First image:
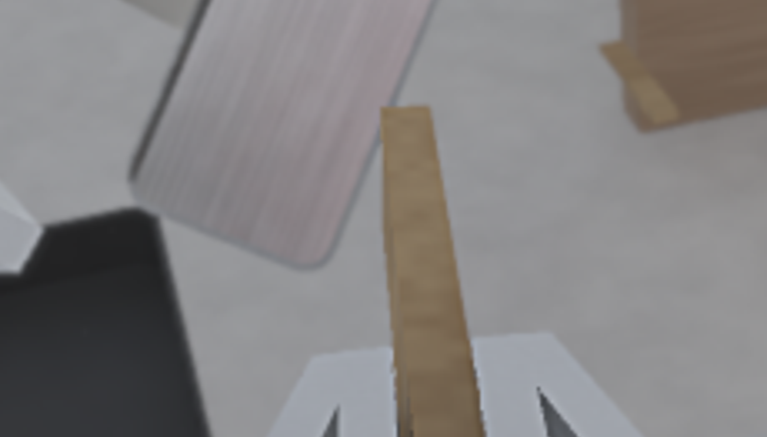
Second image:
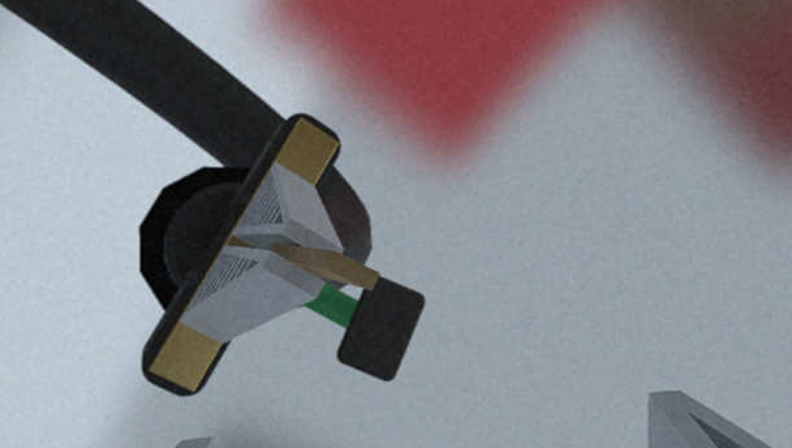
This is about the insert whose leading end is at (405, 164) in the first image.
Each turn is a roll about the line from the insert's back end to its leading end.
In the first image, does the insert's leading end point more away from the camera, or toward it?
Away
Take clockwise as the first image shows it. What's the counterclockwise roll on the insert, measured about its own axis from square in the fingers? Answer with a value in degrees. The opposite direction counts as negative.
-5.3
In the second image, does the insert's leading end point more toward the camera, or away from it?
Toward
